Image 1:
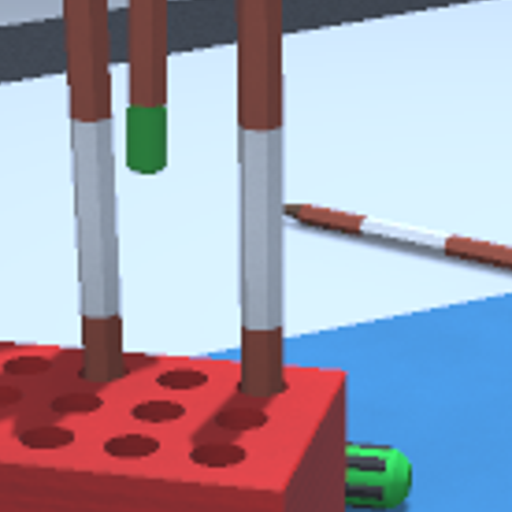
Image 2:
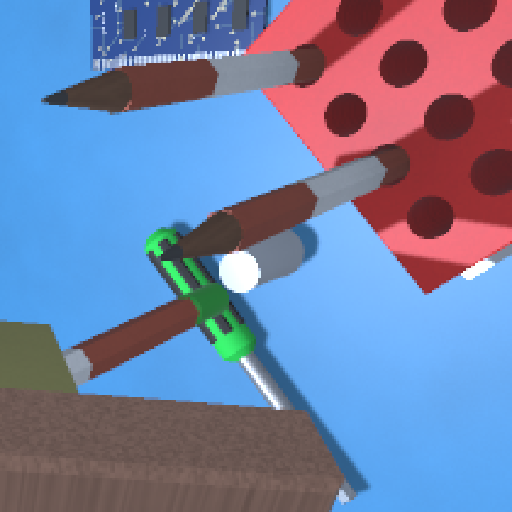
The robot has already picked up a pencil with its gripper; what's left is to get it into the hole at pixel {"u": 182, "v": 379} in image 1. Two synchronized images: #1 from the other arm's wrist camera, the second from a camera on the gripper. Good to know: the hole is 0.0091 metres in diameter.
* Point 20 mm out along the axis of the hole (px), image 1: (178, 269)
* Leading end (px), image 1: (146, 170)
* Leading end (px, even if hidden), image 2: (217, 297)

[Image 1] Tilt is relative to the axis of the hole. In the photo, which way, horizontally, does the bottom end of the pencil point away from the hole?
Left
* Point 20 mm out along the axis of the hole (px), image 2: (306, 124)
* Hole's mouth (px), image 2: (345, 114)
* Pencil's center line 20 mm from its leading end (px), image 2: (164, 322)

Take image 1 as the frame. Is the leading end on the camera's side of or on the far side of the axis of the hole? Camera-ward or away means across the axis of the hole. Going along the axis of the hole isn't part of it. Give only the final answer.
Far side

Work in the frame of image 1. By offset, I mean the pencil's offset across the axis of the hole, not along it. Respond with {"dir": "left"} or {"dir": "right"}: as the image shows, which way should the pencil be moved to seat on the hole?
{"dir": "right"}
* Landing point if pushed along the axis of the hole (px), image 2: (269, 270)
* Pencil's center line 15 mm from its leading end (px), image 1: (146, 89)
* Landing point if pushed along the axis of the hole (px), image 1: (151, 302)
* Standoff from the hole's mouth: 26 mm
